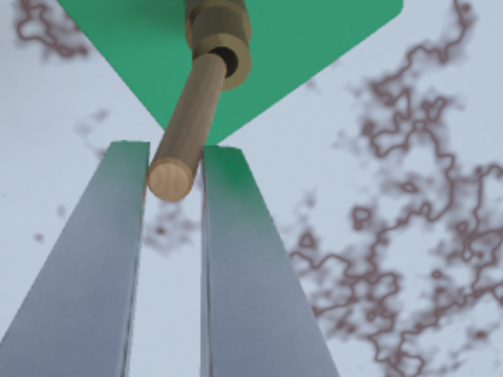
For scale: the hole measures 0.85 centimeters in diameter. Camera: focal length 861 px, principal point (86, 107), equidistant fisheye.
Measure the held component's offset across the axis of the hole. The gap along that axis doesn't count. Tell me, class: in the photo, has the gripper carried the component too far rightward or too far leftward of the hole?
It has carried it too far leftward.
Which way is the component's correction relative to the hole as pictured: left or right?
Right
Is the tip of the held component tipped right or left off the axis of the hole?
Right
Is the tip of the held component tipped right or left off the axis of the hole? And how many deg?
7° right
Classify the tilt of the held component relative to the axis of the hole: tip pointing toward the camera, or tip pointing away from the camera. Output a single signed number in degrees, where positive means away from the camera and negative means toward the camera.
1
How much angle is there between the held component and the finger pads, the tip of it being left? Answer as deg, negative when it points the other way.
-7
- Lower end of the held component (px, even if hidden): (209, 68)
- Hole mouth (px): (221, 62)
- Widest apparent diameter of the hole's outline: 34 px
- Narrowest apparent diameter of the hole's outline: 32 px
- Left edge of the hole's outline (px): (204, 64)
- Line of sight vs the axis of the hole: 17°
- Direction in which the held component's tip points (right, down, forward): [0.23, -0.32, 0.92]
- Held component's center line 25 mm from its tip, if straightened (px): (211, 102)
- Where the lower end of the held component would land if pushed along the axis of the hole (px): (209, 61)
